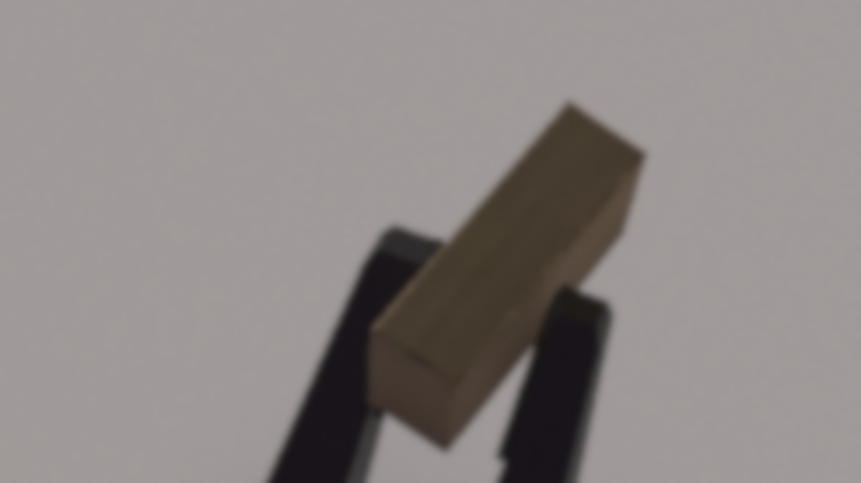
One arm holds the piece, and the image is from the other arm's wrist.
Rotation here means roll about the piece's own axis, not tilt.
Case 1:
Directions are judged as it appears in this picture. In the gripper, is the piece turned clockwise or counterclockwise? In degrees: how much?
15.1 deg clockwise
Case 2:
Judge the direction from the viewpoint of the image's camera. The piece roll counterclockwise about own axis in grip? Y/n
No
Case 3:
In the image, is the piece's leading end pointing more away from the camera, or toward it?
Toward
